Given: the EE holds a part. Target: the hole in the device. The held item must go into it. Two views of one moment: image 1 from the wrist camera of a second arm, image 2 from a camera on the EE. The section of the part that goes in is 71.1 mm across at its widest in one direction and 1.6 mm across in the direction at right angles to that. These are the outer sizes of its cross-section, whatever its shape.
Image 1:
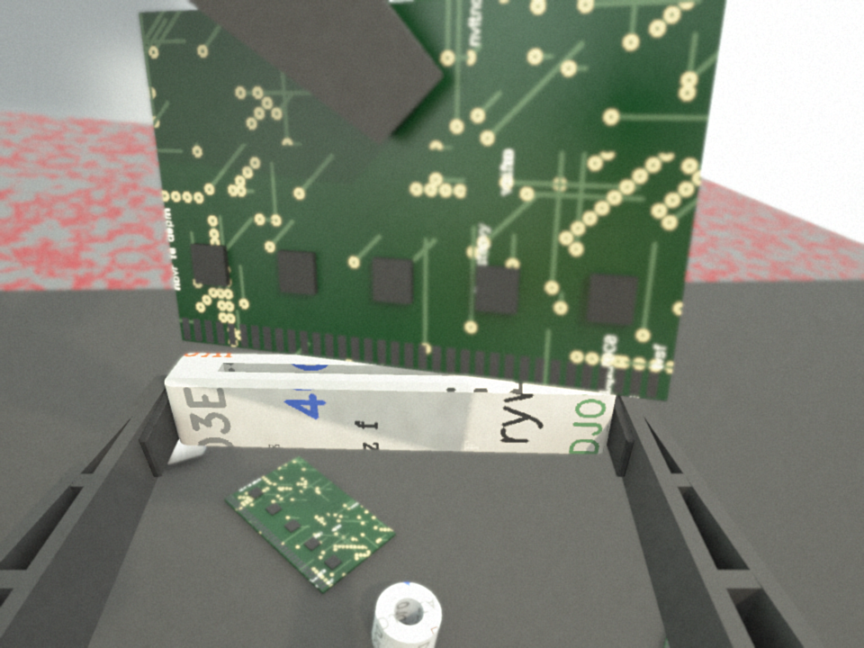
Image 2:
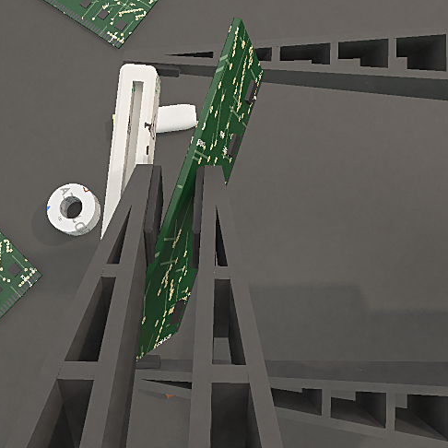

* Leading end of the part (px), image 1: (400, 366)
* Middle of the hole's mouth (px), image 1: (401, 370)
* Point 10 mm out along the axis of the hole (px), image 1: (400, 326)
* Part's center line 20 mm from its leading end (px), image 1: (398, 225)
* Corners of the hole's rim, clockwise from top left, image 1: (222, 362), (584, 369), (587, 378), (217, 371)
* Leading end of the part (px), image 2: (219, 198)
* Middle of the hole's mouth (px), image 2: (125, 200)
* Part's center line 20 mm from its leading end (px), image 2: (205, 194)
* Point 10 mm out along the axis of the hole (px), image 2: (120, 199)
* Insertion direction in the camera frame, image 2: [0.01, 0.18, 0.98]
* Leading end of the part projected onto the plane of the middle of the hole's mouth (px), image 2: (219, 200)
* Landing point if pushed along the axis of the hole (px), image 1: (403, 469)
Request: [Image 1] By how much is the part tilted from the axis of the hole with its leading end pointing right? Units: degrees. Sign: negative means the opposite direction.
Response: -1
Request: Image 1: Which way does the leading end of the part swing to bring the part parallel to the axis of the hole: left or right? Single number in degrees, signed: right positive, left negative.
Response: 1
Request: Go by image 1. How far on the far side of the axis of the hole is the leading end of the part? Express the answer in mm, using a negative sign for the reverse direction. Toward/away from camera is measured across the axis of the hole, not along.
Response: -28
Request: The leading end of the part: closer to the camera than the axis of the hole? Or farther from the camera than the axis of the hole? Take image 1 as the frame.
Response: Closer
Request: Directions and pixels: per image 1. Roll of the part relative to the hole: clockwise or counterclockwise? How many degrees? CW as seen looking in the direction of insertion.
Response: 14° clockwise
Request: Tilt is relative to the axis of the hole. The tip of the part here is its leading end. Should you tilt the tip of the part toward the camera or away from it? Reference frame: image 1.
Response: away
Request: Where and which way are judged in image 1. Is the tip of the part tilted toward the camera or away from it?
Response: toward
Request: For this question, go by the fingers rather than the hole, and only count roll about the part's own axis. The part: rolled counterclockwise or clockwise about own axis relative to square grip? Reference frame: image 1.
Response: Clockwise
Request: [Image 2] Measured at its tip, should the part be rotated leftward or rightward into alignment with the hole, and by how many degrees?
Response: Leftward, 10°
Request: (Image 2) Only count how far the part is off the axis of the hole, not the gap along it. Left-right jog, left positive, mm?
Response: 28 mm
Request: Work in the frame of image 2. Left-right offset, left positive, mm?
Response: -28 mm
